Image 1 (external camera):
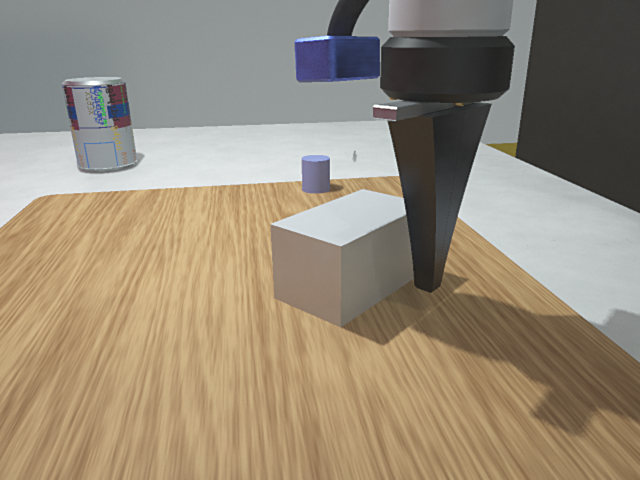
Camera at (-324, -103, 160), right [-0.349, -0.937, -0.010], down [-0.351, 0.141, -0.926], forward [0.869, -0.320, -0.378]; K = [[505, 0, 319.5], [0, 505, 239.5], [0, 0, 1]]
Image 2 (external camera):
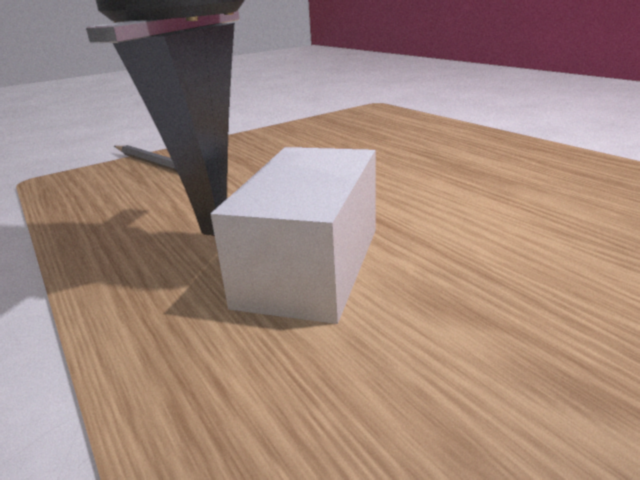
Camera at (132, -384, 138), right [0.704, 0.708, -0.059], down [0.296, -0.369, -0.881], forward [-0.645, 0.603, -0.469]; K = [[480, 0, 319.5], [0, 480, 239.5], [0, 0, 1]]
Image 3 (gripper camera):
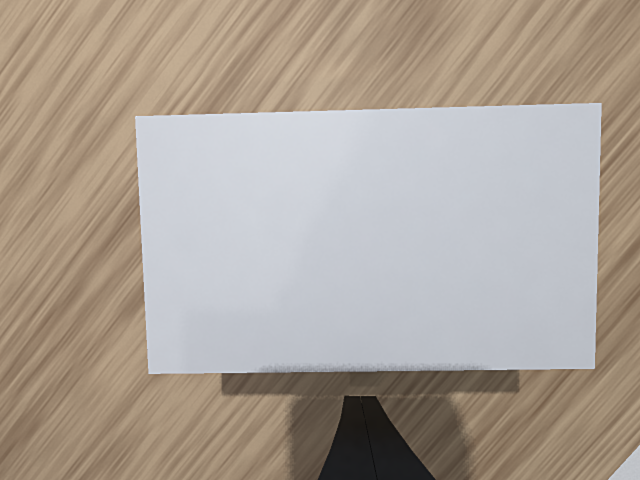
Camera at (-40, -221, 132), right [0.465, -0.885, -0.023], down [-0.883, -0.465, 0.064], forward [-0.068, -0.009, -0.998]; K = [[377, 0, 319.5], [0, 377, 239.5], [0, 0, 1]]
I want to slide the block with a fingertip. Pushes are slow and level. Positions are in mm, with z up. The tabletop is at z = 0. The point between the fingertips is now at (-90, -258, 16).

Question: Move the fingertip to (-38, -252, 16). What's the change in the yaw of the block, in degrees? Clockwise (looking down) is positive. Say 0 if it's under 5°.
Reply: -21

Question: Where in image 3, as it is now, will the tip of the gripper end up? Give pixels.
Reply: (422, 258)

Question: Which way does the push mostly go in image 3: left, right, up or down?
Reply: up

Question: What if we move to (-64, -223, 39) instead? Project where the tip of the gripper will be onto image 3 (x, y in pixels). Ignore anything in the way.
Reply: (293, 305)

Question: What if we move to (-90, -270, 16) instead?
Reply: (391, 429)
